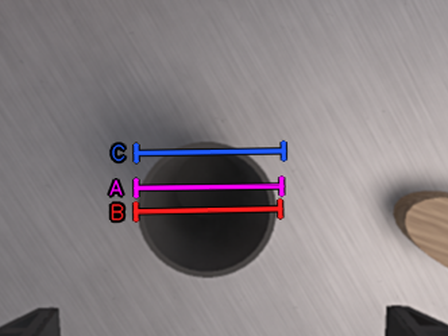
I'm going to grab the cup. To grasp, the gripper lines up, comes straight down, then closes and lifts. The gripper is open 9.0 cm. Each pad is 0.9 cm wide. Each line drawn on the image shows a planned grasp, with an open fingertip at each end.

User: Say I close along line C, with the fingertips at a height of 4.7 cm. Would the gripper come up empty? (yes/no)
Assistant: yes
